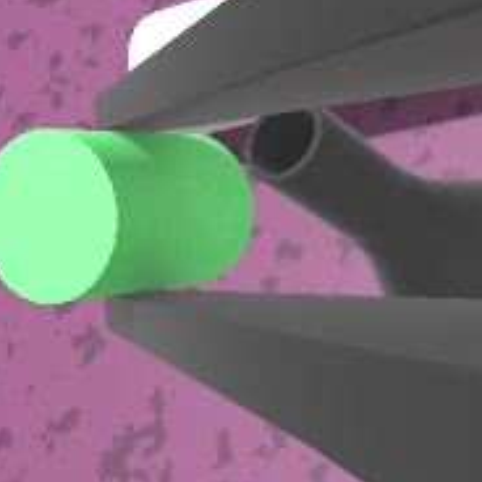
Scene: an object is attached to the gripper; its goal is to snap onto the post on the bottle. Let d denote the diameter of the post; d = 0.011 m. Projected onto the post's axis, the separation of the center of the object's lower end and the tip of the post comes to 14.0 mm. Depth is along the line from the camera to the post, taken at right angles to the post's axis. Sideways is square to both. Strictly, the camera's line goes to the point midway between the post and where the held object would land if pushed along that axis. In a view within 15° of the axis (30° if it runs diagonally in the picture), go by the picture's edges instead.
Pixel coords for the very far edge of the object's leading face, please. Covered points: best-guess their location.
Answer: [133, 179]

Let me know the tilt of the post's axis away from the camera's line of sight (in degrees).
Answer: 46

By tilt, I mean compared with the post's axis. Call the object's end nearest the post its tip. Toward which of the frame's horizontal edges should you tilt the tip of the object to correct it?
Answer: Toward the bottom edge

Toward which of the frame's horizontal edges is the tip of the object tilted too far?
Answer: Toward the top edge

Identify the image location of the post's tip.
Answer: [282, 137]

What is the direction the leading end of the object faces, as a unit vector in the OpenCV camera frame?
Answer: [0.49, -0.04, 0.87]

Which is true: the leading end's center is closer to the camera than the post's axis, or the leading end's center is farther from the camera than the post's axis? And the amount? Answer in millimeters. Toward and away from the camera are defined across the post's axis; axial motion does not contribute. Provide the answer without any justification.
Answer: 8.9 mm closer

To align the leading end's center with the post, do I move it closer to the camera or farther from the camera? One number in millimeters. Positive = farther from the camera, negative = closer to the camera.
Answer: 8.9

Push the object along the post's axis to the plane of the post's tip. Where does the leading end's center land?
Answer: [272, 257]

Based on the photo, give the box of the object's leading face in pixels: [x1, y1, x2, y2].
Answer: [128, 133, 254, 283]

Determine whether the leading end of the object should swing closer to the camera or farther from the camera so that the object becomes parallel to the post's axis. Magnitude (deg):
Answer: 21° closer

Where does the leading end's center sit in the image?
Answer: [190, 208]

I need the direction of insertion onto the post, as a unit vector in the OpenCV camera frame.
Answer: [0.59, 0.37, 0.71]
